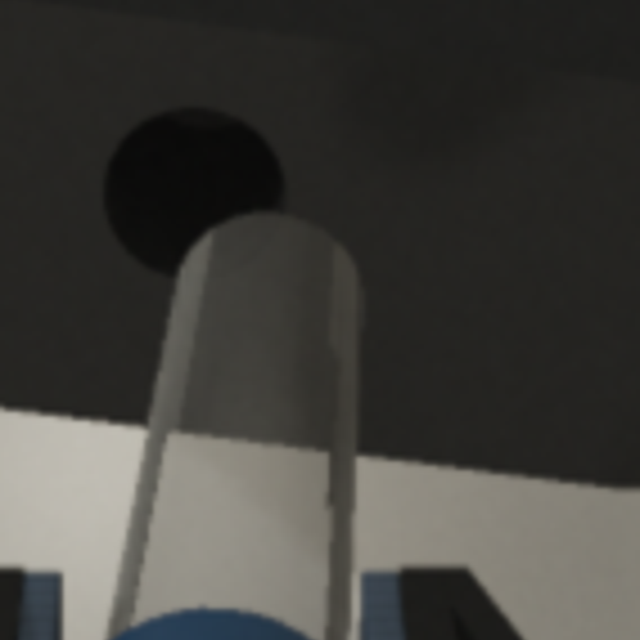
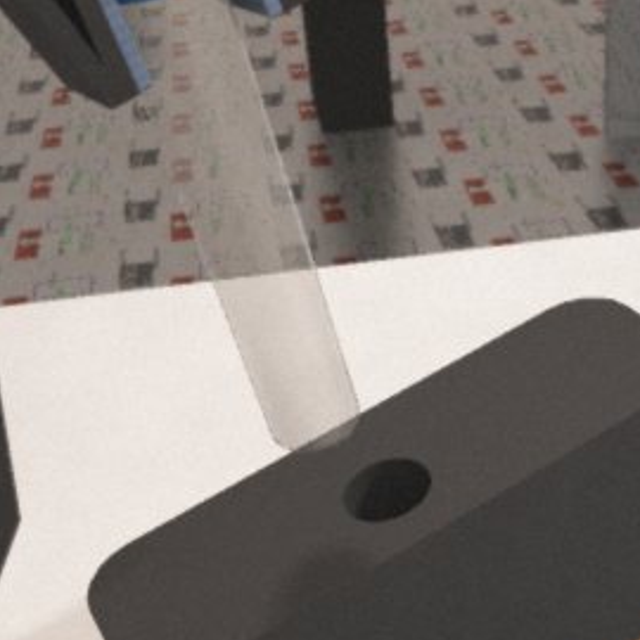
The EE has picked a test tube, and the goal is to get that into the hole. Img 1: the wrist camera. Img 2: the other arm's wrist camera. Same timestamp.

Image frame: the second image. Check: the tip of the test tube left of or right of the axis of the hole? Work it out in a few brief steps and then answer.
Tip at [317, 424], hole at [386, 489]
Gap along the axis ≈ 15.4 mm
Pushed straight in, it lands at [350, 506]
Its miss has a component of 39.8 px left
Scale that way ≈ 7.09 px/mm
Offset = 39.8 / 7.09 = 5.6 mm
Answer: Left
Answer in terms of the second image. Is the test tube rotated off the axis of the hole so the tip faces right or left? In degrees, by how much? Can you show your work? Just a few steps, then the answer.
Tip at [317, 424]
50 mm back along its center line: [195, 78]
If it were straight, that would be at [176, 81]
The difference has a component of 19.3 px right
At about 9.2 px/mm, that's 19.3 / 9.2 = 2.1 mm
Its tail end leans asin(2.1 / 50) = 2° that way, so its tip points left
Answer: Left, 2 deg
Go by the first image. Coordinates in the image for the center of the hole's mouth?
[194, 195]
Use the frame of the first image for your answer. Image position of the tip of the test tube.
[269, 296]
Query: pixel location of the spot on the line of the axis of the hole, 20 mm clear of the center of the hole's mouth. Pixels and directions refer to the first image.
[185, 301]
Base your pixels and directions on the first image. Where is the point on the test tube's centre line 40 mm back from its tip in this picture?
[239, 552]
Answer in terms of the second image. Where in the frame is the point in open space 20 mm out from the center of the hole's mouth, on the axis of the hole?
[345, 380]
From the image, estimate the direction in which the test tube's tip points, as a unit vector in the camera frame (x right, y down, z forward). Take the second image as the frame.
[0.20, 0.74, 0.64]
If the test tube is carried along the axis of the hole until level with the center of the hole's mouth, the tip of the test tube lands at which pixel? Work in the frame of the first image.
[271, 215]
